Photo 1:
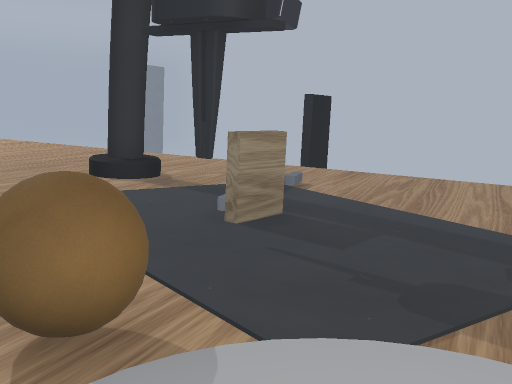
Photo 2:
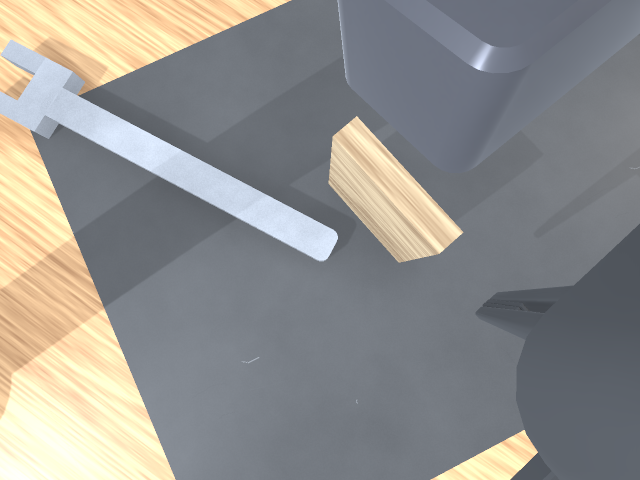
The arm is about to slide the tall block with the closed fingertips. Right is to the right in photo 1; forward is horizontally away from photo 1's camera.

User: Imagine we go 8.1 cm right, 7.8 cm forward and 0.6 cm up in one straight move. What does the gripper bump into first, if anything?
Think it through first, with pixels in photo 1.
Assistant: Path of the gripper's tip: (204, 158) to (304, 147)
Height above the table: 5.4 cm to 6.0 cm
After 3.3 cm, a finger hits the tall block at (237, 132).
Answer: The tall block
